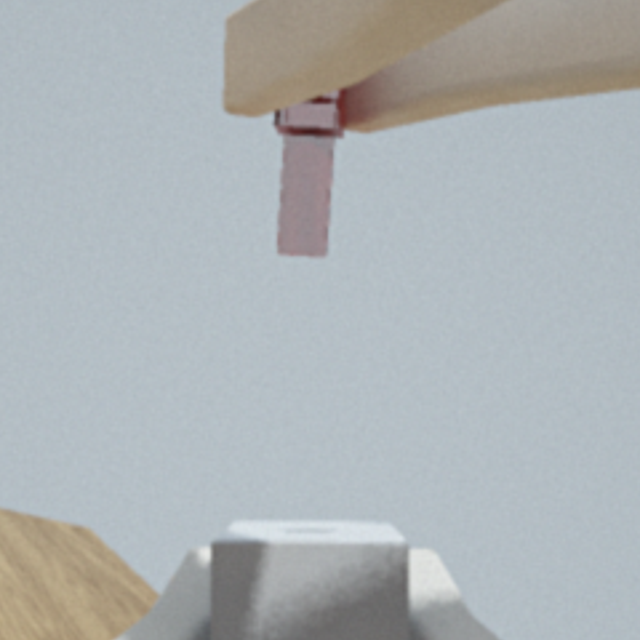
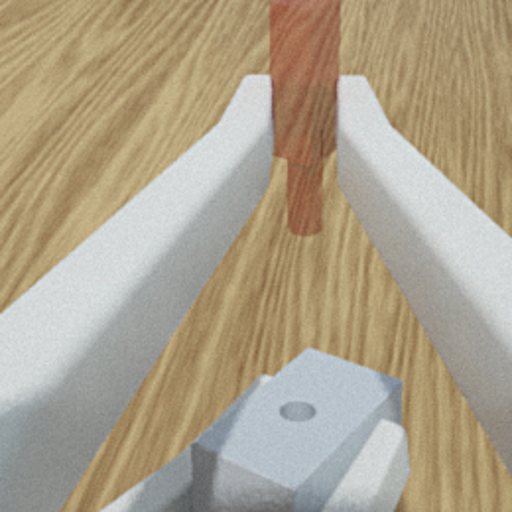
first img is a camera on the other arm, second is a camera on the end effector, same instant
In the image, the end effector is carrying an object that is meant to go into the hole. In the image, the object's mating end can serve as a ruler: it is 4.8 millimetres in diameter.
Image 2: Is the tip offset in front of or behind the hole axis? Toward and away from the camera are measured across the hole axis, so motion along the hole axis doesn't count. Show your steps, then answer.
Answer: Image 2: tip at [304, 227], hole at [297, 410]
Image 1: tip at [301, 255], hole at [307, 530]
Let g be the gap along the axis, d the offset away from image 2's camera, and s the offset to the right in image 2
s ≈ 1.0 mm
In image 2 it looks 23.5 mm out along the axis: 0.84 g + 0.55 d = 23.5
In image 1 it looks 26.3 mm out along the axis: 1.0 g + 0.05 d + 0.03 s = 26.3
Solving: g = 26.1 mm, d = 2.8 mm
So: behind
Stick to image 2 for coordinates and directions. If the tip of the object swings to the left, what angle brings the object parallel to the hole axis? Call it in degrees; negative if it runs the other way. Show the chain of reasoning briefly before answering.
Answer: Tip at [304, 227]
30 mm back along its center line: [305, 23]
If it were straight, that would be at [305, 16]
The difference has a component of 0.1 px to the right
At about 7.61 px/mm, that's 0.1 / 7.61 = 0.0 mm
Its rear end leans asin(0.0 / 30) = 0° that way
So: 0
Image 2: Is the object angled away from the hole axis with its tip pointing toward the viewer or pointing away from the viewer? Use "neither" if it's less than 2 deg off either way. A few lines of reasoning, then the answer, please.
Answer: If it were straight, the object would be seen about 66° from end-on
It's seen about 60° from end-on
Its rear end leans 66 - 60 = 6° toward the viewer, so its tip points away from the viewer
So: away
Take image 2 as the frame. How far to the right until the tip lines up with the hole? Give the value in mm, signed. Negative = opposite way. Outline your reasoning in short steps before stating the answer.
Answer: Tip at [304, 227], hole at [297, 410]
Gap along the axis ≈ 26.1 mm
Pushed straight in, it lands at [304, 398]
Its miss has a component of 7.1 px to the right
Scale that way ≈ 7.03 px/mm
Offset = 7.1 / 7.03 = 1.0 mm
So: -1.0
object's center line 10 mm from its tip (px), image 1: [308, 149]
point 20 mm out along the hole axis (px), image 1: [308, 316]
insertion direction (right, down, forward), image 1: [0.00, 1.00, 0.00]
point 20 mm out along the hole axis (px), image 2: [297, 278]
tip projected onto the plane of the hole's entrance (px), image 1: [300, 528]
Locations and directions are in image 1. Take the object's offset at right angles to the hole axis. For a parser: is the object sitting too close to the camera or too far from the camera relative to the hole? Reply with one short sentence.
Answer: It is too far from the camera.
